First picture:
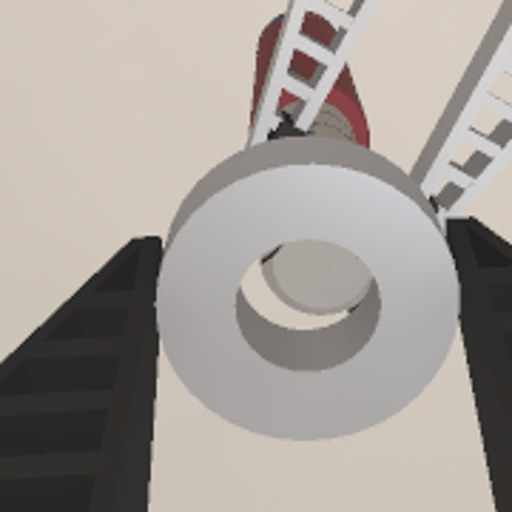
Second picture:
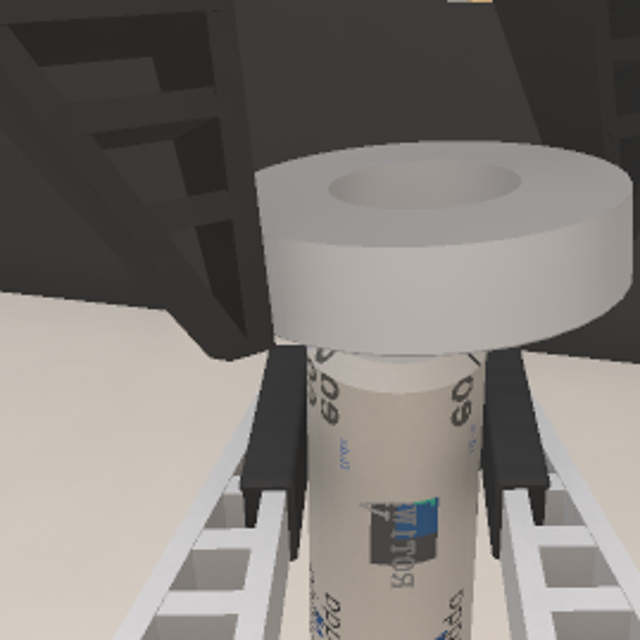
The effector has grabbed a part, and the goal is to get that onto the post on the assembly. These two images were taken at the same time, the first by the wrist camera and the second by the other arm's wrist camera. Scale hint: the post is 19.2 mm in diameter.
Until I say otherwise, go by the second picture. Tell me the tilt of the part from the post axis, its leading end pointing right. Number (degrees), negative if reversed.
4.2
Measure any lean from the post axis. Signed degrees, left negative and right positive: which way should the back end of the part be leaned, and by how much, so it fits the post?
+4.2°
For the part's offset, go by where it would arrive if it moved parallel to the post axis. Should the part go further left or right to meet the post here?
left
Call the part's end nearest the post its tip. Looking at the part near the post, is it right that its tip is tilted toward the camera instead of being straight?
Yes
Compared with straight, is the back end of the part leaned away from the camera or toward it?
Away from the camera
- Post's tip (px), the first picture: (322, 260)
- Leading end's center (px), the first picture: (305, 268)
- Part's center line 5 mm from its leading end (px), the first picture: (306, 287)
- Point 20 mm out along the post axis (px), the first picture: (329, 325)
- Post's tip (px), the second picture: (397, 325)
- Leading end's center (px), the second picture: (429, 270)
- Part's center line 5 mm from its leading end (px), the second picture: (426, 224)
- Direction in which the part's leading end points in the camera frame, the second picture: [0.05, 0.98, 0.19]
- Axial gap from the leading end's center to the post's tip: 6 mm
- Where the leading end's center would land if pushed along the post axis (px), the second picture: (427, 325)
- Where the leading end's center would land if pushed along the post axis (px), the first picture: (304, 250)
